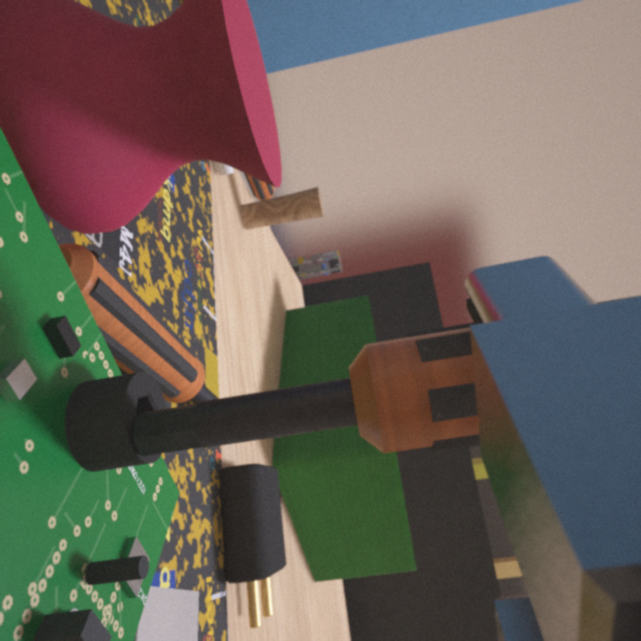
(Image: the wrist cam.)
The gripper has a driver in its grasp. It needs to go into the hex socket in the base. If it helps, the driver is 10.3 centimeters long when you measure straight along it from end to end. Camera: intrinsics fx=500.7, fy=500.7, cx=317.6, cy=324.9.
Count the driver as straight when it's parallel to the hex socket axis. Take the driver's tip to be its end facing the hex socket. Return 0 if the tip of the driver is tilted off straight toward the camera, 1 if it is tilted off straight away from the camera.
0

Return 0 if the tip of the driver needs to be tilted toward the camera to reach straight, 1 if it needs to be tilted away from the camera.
1

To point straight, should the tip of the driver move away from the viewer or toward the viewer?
away

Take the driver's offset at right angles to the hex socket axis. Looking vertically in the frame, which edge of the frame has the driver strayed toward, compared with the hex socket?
The bottom edge

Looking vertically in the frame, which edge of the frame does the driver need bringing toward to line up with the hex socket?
The top edge

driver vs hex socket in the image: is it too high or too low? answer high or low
low

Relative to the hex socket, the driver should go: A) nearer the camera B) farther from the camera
B

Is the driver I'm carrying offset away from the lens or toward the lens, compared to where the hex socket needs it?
It's offset toward the lens.

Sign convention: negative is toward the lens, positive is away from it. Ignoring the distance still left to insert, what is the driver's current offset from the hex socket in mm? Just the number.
-3.7
